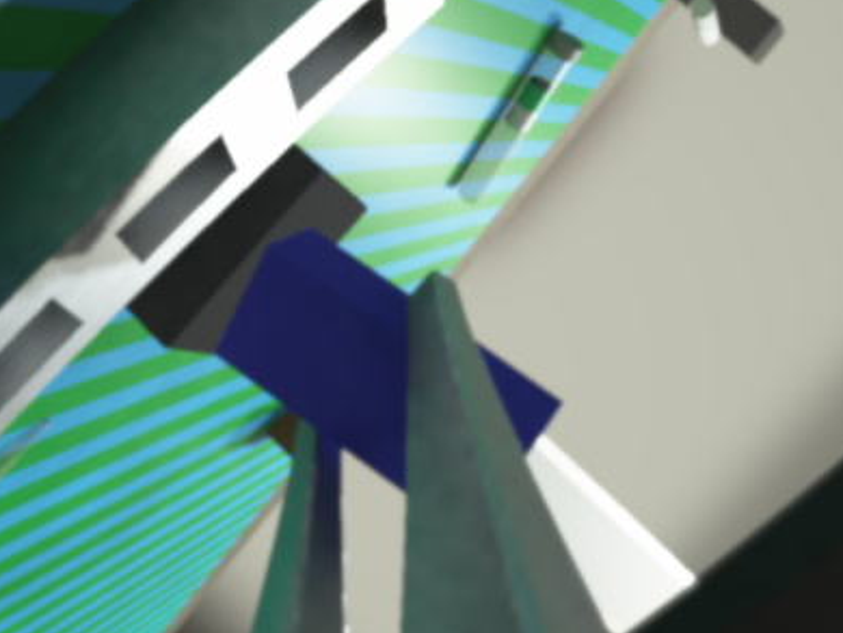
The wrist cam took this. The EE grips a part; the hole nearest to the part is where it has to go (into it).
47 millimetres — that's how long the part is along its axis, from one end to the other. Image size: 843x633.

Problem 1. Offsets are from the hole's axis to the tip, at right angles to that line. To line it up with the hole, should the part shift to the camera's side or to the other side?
the camera's side
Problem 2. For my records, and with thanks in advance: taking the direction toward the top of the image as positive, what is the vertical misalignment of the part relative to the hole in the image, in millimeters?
-1 mm
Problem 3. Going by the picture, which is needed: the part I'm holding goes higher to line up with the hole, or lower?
higher
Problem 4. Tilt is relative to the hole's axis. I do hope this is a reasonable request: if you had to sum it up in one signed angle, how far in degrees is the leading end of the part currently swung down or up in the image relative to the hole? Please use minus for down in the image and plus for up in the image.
-7.8°
